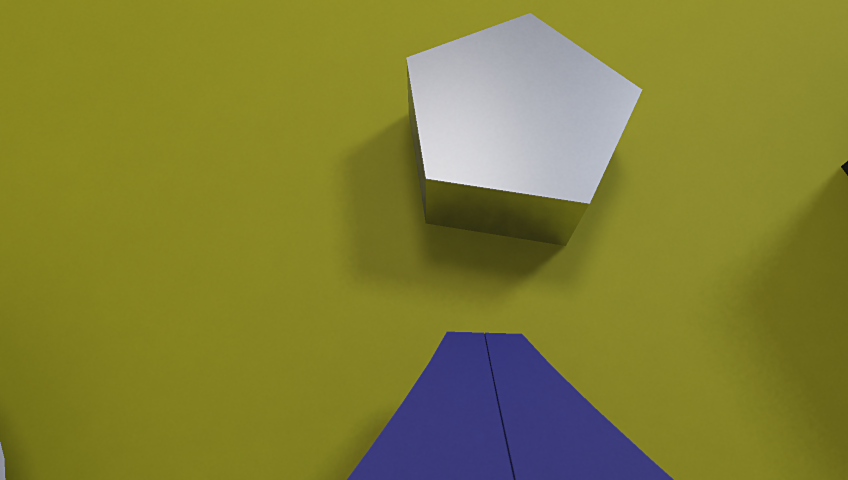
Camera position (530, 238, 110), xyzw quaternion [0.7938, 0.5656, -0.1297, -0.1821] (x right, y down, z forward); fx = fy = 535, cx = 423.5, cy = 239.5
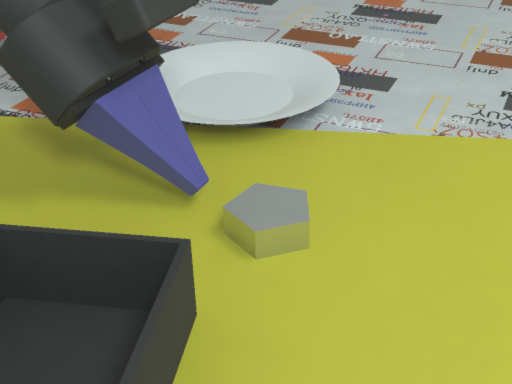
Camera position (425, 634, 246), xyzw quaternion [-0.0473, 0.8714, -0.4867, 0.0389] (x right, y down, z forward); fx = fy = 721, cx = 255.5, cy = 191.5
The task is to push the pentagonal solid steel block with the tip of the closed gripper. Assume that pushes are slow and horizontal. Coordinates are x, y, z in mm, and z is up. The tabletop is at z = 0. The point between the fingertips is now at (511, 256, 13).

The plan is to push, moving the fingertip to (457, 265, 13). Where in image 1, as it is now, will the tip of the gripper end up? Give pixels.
(433, 115)

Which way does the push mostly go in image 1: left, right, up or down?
up

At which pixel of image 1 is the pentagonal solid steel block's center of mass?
(511, 131)

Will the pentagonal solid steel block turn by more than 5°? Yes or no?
Yes
